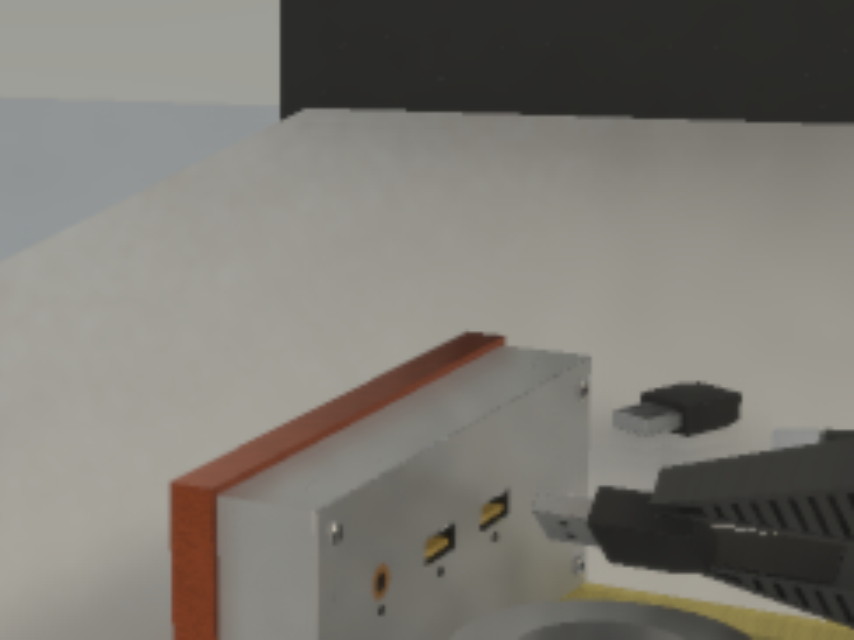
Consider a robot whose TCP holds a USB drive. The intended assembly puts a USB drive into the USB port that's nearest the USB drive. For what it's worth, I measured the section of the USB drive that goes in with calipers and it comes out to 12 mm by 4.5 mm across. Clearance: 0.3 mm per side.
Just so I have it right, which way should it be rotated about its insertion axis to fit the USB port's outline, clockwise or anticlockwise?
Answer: Anticlockwise
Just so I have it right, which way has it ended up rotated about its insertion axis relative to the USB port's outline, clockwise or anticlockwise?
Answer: Clockwise
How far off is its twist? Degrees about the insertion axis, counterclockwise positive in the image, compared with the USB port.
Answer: -44
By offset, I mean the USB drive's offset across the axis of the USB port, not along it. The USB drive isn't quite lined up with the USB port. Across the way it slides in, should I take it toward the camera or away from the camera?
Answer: toward
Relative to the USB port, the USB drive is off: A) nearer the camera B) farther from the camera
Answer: B
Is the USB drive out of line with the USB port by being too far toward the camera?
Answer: No
